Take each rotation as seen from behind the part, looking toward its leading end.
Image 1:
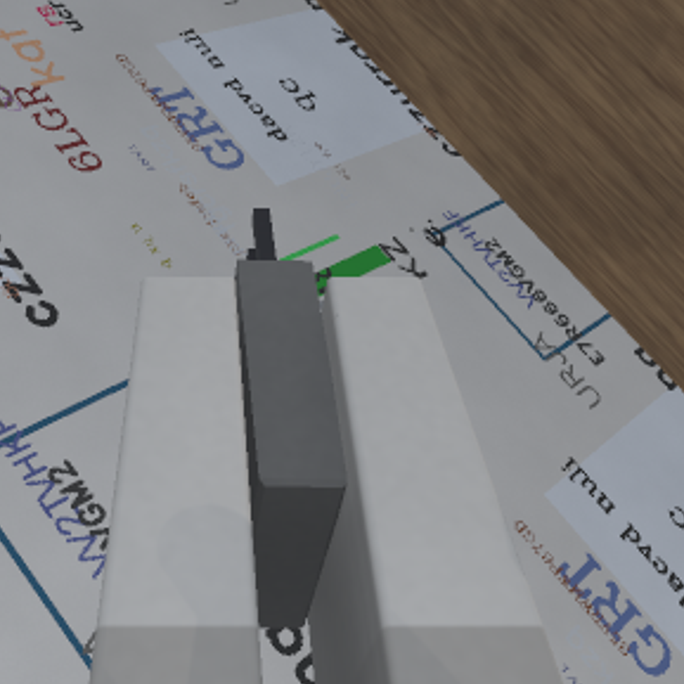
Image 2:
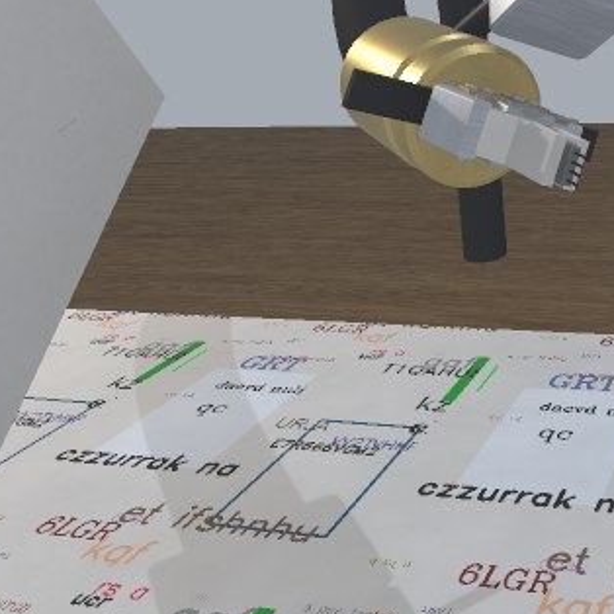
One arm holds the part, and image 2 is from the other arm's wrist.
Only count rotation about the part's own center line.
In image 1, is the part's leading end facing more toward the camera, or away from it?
Away

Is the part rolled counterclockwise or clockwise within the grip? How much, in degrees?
Clockwise, 2°
